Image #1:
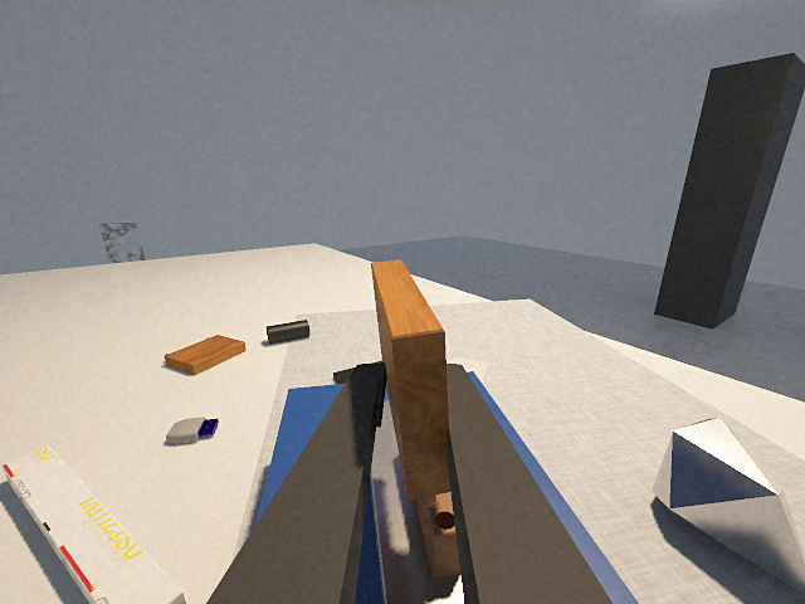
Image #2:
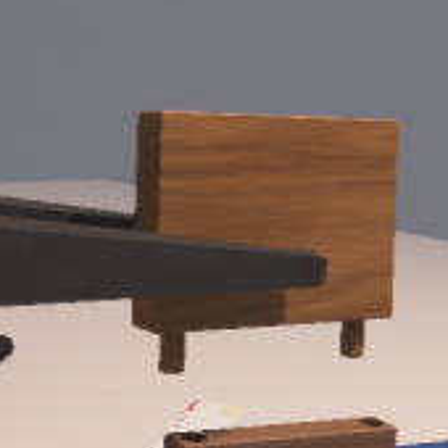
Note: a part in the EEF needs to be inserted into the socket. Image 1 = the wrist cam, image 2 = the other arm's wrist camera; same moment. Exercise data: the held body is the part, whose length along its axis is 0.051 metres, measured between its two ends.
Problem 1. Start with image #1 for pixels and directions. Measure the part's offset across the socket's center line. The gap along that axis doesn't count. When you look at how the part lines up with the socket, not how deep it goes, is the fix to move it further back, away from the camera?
Yes

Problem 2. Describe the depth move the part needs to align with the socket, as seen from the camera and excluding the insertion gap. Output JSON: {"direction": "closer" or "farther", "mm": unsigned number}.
{"direction": "farther", "mm": 4.0}

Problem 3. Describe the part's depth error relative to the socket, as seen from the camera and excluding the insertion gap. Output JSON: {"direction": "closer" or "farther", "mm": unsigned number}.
{"direction": "closer", "mm": 4.0}

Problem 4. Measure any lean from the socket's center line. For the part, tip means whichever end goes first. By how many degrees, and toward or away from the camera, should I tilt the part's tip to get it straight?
3 degrees, toward the camera.

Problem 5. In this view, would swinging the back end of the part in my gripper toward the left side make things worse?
Yes

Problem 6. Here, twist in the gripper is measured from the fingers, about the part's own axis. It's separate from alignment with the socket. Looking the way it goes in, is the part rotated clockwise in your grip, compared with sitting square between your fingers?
No

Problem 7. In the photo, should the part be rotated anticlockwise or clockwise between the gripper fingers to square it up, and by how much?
It should be rotated 10° clockwise between the fingers.

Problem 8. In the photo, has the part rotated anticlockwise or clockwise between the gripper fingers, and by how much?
It has rotated 10° anticlockwise between the fingers.

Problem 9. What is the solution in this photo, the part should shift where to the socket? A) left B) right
B
